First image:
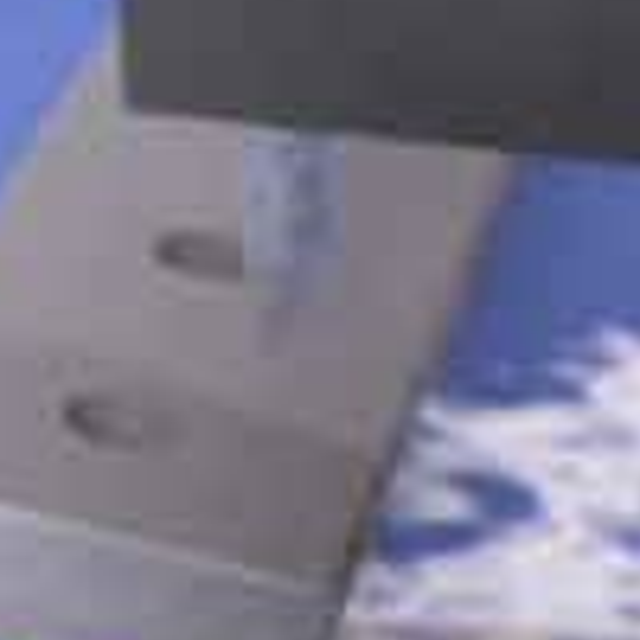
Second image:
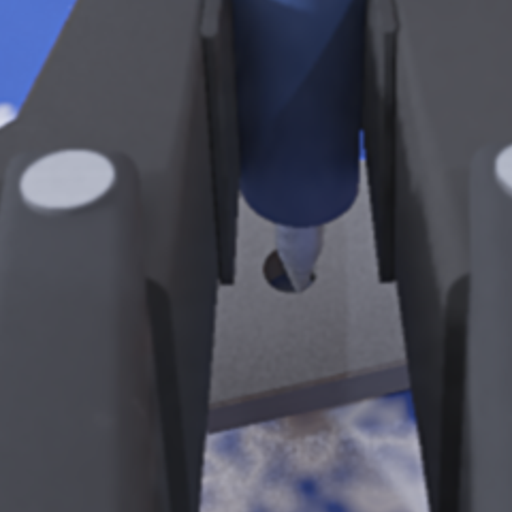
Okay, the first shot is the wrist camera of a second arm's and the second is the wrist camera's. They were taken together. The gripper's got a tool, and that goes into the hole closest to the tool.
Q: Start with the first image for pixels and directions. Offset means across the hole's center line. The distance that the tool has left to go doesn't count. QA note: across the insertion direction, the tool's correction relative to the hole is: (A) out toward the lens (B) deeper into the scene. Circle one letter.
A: B
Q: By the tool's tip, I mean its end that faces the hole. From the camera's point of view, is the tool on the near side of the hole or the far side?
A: The near side.
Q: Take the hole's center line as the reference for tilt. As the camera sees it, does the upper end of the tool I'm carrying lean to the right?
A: No
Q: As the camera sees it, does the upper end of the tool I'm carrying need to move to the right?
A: Yes
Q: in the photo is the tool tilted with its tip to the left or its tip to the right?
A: right
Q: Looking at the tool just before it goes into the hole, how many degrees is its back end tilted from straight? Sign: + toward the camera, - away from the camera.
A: -3°
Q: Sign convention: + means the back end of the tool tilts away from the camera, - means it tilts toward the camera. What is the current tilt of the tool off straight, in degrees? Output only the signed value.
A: +3
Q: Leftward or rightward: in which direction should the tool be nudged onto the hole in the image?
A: Leftward
